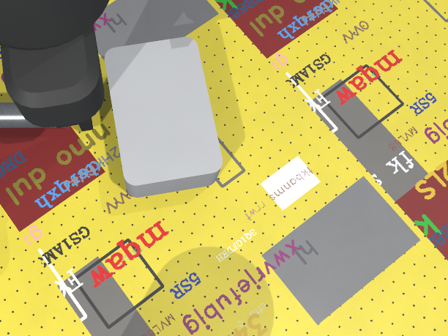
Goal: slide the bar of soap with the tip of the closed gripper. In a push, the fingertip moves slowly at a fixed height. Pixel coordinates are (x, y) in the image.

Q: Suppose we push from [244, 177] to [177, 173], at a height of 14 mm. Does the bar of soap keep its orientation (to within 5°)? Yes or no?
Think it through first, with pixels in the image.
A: In the image, it goes mostly left.
The center of mass is at [161, 117].
The push's line passes below the center of mass.
Pushing left, below the center of mass, turns it clockwise.
Answer: No
